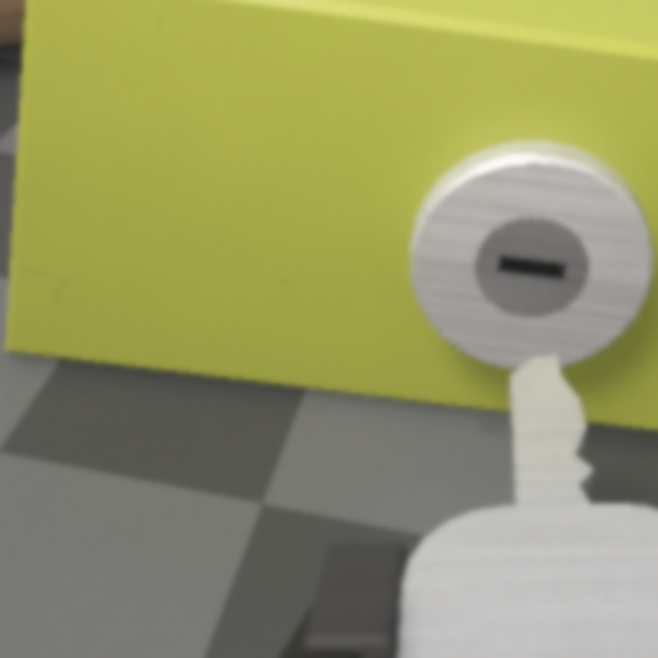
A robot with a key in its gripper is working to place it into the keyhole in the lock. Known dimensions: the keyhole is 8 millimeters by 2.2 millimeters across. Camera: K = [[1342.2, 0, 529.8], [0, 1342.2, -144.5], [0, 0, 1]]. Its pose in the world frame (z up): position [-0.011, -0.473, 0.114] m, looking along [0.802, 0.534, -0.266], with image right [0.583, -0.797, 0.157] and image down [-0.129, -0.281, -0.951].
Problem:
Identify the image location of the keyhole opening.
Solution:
(531, 267)
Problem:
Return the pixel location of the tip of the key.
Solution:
(545, 363)
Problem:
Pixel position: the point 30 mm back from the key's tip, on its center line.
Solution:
(565, 587)
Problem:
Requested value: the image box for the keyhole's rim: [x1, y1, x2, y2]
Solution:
[497, 255, 566, 279]
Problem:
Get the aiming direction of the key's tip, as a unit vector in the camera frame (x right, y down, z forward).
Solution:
[-0.04, -0.28, 0.96]
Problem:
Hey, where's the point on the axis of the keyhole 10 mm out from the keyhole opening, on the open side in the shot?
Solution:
(533, 318)
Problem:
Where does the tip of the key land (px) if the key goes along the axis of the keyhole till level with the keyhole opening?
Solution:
(541, 272)
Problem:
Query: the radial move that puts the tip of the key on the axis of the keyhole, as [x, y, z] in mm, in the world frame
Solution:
[-0.8, 1.0, 0.6]
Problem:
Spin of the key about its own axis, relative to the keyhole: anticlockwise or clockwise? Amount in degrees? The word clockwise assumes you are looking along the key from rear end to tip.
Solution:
anticlockwise, 9°
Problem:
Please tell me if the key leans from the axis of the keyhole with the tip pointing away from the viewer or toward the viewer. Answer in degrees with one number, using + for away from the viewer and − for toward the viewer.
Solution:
0
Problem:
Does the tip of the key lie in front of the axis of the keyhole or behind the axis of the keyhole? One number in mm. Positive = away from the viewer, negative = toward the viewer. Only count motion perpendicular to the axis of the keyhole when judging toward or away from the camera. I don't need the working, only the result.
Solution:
+0.8
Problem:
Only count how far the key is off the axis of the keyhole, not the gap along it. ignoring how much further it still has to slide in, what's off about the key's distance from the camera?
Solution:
it's too far
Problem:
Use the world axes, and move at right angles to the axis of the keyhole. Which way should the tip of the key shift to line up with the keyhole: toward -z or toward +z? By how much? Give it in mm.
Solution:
+z, 0.6 mm
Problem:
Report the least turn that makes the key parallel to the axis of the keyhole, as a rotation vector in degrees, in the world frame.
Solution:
[0, 0, -1]
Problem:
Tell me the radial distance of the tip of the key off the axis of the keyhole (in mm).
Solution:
1.4 mm
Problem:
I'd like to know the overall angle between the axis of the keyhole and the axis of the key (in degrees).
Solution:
1°
